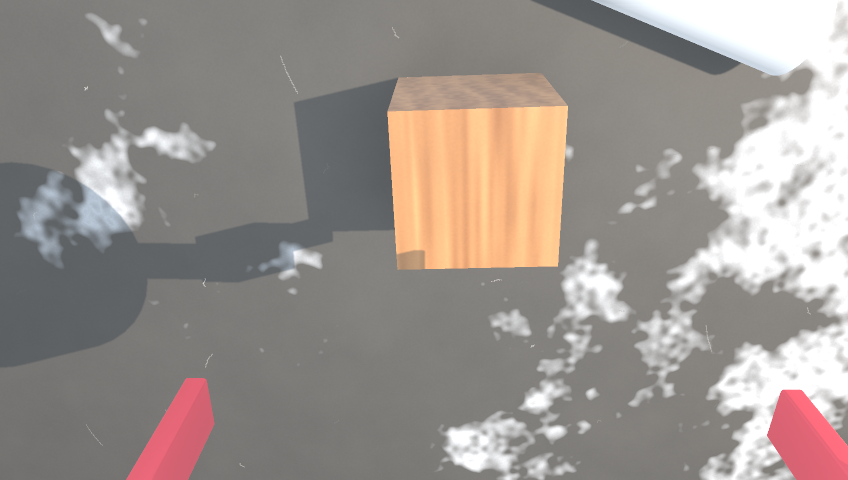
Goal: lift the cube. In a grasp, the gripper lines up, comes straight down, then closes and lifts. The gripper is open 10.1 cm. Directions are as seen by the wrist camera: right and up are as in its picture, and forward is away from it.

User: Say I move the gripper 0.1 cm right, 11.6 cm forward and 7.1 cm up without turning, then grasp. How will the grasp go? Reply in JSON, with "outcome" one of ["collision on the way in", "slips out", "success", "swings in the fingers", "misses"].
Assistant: {"outcome": "success"}

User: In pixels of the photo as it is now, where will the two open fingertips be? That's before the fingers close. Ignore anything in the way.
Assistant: (321, 126) and (595, 129)

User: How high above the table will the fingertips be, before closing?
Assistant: 0.7 cm

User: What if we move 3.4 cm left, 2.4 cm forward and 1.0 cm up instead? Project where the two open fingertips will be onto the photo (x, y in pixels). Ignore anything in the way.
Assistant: (94, 326) and (551, 334)

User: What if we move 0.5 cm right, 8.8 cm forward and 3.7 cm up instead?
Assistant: (319, 216) and (632, 220)

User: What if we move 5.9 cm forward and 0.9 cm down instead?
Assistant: (284, 377) and (651, 385)
